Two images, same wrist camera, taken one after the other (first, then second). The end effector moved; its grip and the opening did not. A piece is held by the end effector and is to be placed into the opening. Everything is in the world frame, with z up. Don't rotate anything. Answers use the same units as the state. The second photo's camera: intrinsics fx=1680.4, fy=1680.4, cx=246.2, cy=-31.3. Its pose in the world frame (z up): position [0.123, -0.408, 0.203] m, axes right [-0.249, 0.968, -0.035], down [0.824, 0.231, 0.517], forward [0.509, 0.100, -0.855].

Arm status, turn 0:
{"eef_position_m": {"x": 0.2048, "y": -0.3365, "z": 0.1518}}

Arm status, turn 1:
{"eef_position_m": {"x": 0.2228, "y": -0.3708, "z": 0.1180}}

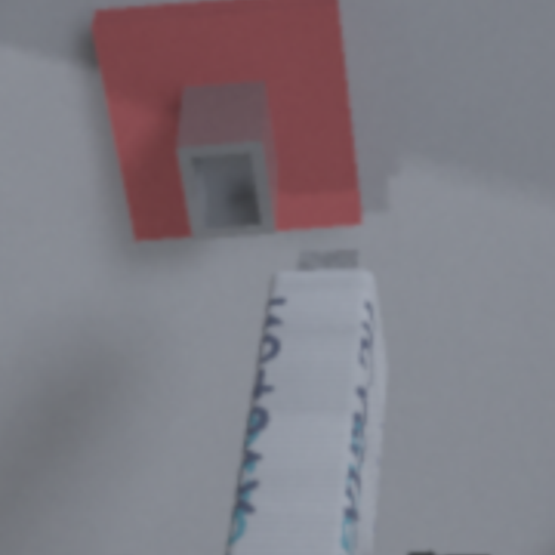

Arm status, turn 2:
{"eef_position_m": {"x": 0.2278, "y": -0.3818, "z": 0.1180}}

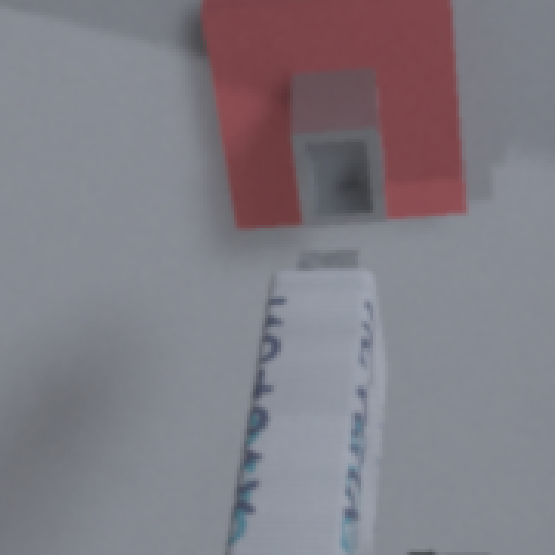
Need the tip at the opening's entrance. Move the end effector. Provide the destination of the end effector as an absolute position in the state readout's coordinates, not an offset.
{"x": 0.2322, "y": -0.3798, "z": 0.0962}

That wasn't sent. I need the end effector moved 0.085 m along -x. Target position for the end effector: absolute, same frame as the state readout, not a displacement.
{"x": 0.1428, "y": -0.3818, "z": 0.1180}
